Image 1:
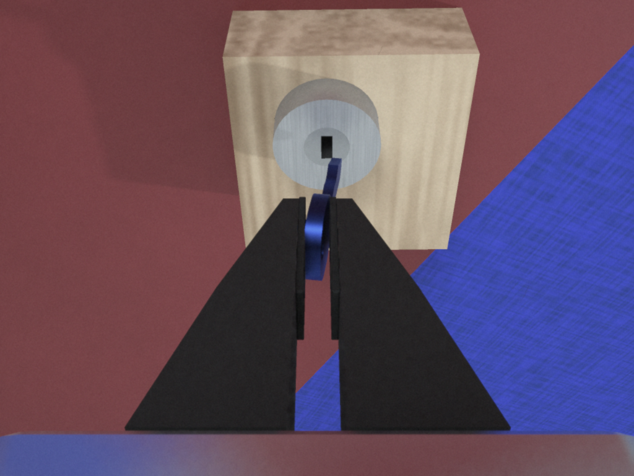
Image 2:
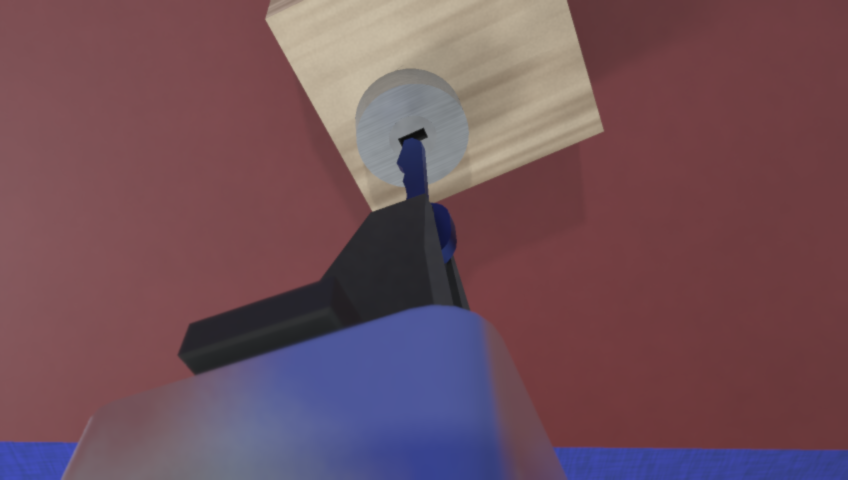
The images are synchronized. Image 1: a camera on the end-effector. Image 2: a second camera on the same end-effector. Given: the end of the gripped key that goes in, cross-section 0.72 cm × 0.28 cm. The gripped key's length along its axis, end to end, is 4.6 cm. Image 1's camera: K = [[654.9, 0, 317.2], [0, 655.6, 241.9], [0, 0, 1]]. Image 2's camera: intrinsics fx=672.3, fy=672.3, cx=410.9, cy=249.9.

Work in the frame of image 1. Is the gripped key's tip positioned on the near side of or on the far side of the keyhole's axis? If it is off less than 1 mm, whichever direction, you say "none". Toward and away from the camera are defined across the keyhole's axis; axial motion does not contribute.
none
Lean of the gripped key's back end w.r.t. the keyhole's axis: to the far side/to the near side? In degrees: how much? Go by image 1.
8 degrees to the near side
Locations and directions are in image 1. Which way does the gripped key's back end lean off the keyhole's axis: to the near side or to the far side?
near side
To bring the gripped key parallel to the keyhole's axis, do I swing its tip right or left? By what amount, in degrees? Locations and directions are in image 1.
8 degrees left
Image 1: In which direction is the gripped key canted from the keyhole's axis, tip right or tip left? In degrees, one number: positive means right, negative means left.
+8
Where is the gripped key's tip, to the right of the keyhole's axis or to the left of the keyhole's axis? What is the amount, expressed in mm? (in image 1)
3 mm right
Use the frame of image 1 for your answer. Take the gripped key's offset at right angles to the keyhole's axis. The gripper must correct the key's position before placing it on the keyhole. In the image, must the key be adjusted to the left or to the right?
To the left
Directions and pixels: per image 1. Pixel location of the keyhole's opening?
(326, 147)
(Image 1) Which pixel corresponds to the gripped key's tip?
(336, 161)
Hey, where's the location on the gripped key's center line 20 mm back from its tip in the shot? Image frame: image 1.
(327, 199)
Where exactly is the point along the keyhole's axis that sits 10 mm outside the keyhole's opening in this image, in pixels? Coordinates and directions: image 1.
(327, 168)
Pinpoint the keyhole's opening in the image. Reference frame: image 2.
(413, 138)
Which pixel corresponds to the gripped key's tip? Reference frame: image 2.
(409, 143)
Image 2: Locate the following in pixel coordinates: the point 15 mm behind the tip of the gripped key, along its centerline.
(411, 179)
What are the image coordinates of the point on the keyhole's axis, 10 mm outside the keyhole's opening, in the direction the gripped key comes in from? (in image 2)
(416, 154)
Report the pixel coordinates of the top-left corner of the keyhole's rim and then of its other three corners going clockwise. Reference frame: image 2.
(397, 138), (423, 127), (428, 137), (402, 148)
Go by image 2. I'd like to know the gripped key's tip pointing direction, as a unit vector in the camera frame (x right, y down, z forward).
[-0.03, -0.71, 0.71]
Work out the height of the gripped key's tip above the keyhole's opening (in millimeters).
8
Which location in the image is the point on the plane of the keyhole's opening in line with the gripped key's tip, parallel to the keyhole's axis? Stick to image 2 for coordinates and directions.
(407, 130)
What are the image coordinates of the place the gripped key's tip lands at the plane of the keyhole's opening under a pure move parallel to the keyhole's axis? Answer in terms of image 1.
(336, 145)
